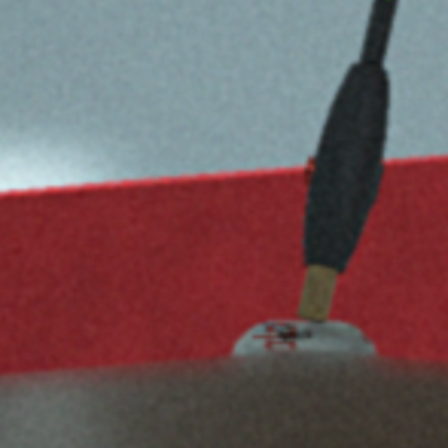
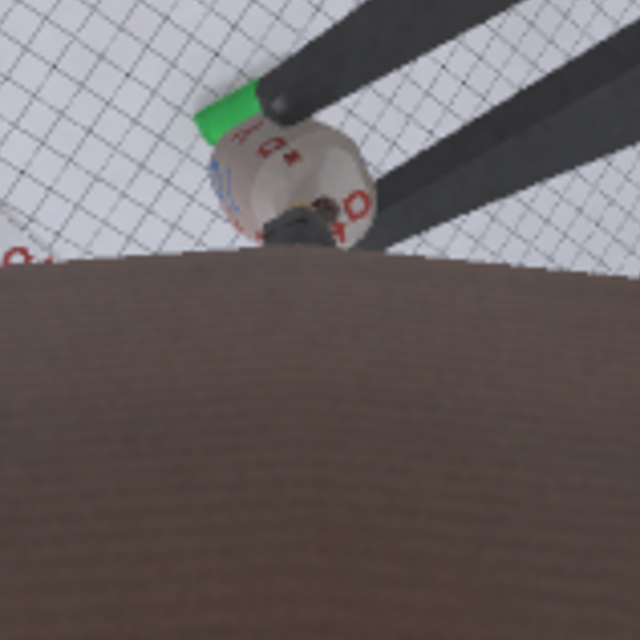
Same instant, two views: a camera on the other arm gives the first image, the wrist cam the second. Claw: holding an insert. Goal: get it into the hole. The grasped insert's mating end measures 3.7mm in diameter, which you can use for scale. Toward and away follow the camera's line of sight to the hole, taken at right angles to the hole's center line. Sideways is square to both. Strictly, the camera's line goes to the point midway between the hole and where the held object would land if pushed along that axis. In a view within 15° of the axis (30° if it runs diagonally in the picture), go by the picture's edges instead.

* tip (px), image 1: [311, 319]
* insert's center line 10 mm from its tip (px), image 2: [299, 235]
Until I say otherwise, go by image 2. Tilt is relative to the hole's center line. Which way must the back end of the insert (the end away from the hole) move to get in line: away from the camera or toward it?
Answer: Away from the camera
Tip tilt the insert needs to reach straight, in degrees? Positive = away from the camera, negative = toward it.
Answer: -23°
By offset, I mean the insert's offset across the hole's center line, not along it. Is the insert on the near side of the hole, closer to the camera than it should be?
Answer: Yes
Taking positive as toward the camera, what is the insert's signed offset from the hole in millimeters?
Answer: +3.4 mm
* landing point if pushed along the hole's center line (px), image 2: [297, 212]
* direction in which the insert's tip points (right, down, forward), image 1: [-0.23, 0.96, -0.18]
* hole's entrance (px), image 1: [294, 334]
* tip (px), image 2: [300, 214]
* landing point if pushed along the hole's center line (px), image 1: [311, 326]
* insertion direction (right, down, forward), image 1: [0.00, 0.98, 0.21]
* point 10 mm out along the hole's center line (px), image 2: [362, 235]
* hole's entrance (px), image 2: [324, 212]
